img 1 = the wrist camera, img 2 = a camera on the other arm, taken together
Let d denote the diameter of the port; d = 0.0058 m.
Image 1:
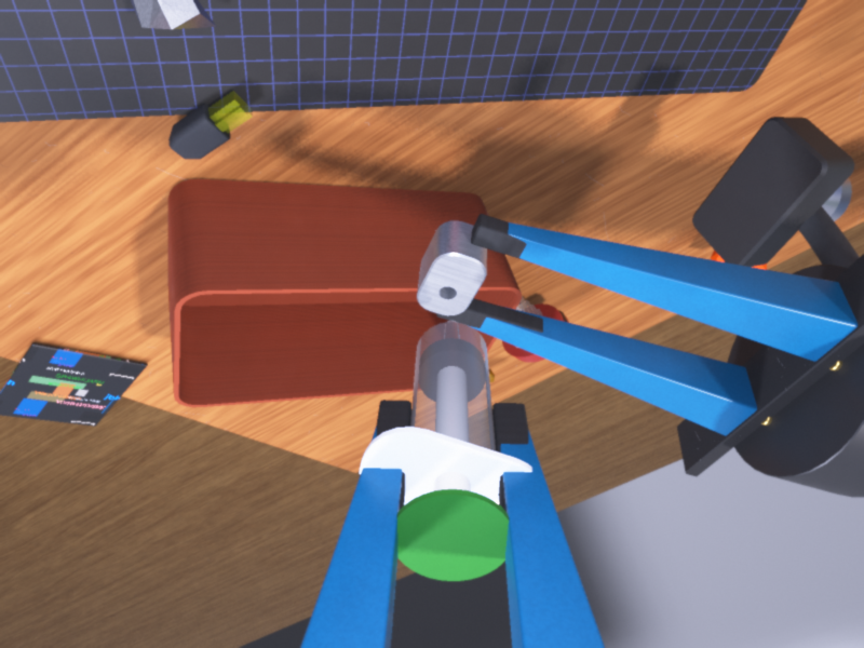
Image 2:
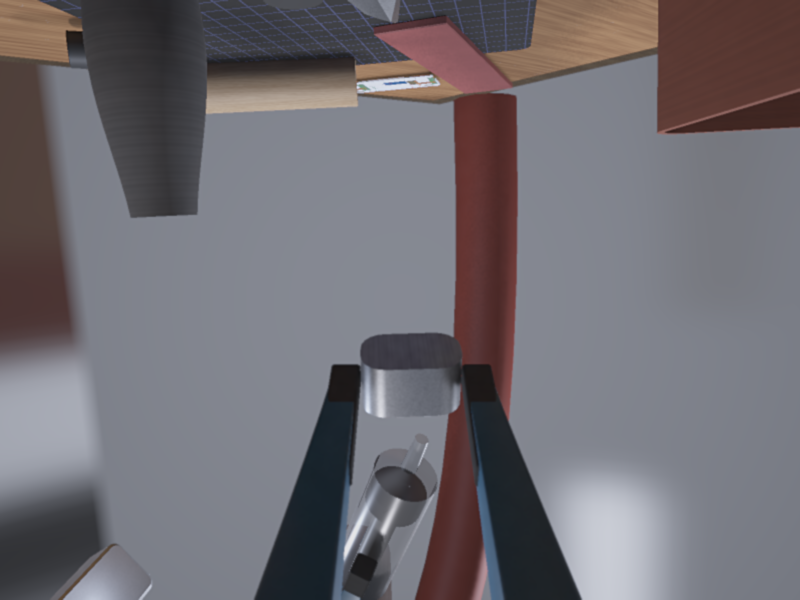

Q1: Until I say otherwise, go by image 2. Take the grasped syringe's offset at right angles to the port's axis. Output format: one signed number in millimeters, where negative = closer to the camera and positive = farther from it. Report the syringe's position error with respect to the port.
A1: -2.2

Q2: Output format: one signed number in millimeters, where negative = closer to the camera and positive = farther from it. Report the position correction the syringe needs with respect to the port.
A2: 2.2

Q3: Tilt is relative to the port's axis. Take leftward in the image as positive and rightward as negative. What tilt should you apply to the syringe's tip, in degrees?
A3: 17°

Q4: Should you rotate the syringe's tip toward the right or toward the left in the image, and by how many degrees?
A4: Toward the left, 17°

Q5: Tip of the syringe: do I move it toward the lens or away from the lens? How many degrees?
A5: Away from the lens, 2°

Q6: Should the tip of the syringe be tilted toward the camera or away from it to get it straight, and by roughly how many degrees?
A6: Away from the camera, 2°

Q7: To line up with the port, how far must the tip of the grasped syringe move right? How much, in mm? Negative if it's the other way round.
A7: -0.6

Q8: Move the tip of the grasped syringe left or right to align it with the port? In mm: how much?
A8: 0.6 mm left

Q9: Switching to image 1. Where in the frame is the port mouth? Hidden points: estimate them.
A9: (447, 293)

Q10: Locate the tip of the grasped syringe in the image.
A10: (451, 325)

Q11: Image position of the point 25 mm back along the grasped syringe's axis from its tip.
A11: (451, 371)

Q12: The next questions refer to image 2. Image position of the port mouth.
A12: (420, 398)

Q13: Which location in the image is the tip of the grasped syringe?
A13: (421, 438)

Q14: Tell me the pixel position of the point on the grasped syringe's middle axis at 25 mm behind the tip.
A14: (396, 495)

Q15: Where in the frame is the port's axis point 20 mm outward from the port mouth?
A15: (419, 451)

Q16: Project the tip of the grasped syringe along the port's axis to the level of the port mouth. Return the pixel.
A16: (422, 403)

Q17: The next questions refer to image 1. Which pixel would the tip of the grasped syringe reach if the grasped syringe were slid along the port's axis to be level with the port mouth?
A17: (453, 295)

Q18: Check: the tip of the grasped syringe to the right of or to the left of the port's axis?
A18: Right

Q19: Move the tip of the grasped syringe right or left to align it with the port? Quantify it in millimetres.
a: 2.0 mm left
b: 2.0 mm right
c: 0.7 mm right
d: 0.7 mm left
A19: a
